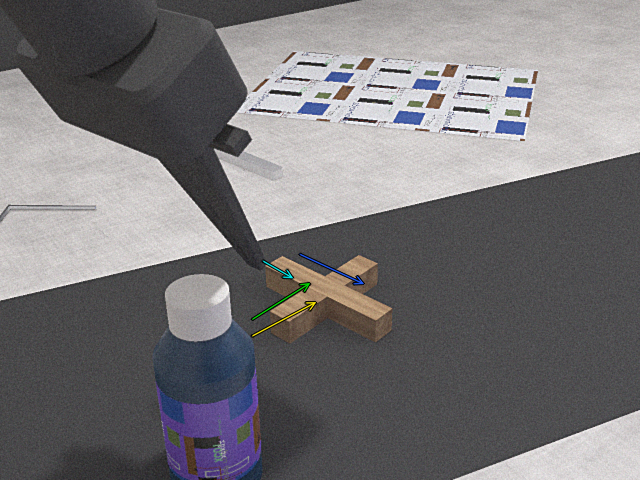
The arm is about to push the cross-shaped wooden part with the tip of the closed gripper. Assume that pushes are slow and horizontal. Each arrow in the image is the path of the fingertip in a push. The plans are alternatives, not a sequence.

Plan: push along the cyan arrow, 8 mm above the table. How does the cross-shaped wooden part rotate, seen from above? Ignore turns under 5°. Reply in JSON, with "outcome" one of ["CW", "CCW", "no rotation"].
{"outcome": "no rotation"}

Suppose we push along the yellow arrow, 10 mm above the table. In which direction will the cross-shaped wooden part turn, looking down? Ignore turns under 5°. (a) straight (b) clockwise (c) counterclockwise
a
